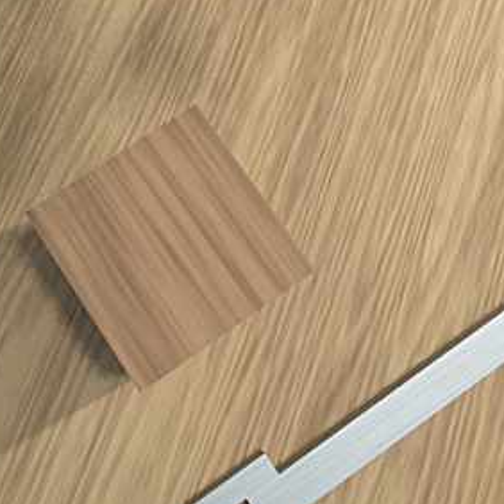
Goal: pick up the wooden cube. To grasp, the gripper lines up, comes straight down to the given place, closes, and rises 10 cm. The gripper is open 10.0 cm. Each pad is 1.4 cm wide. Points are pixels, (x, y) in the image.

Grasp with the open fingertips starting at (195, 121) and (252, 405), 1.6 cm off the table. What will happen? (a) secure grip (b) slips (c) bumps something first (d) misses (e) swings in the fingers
a
